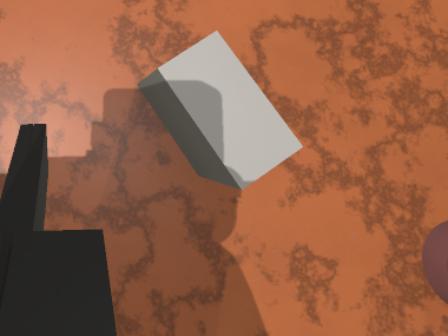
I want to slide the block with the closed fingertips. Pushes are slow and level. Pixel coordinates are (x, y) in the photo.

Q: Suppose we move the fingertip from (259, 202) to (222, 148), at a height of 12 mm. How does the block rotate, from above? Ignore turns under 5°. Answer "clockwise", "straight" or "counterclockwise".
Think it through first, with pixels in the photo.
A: In the photo, it goes mostly up.
The center of mass is at (206, 110). Projected to the push's height, it's at (196, 112).
The push's line passes through the center of mass.
Pushing up, through the center of mass, slides it with almost no turn.
Answer: straight
